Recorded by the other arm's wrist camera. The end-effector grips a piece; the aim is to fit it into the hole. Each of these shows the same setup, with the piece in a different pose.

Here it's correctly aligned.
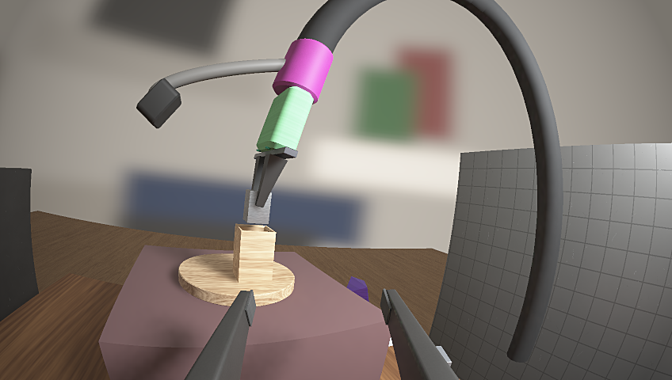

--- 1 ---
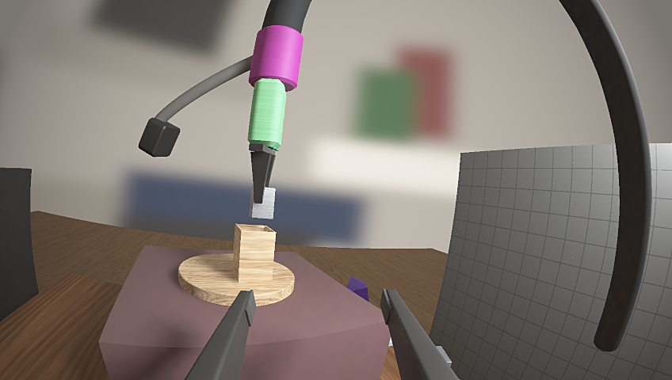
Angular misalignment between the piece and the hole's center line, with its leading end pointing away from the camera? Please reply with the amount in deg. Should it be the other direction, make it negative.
-6
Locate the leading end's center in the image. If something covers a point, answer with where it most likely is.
[260, 217]

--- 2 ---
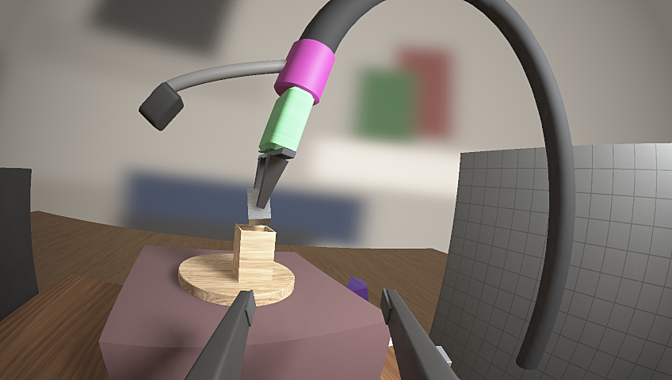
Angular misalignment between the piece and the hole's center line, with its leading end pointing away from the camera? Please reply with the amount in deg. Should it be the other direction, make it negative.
-26
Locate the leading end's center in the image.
[259, 222]

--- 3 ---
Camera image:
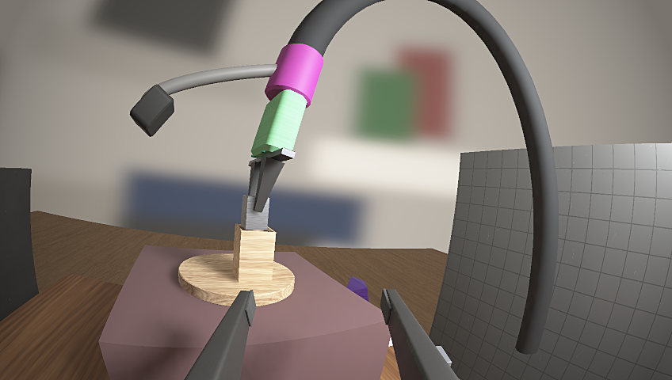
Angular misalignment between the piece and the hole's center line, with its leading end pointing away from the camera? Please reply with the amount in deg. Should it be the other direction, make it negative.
-1
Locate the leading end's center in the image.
[253, 227]
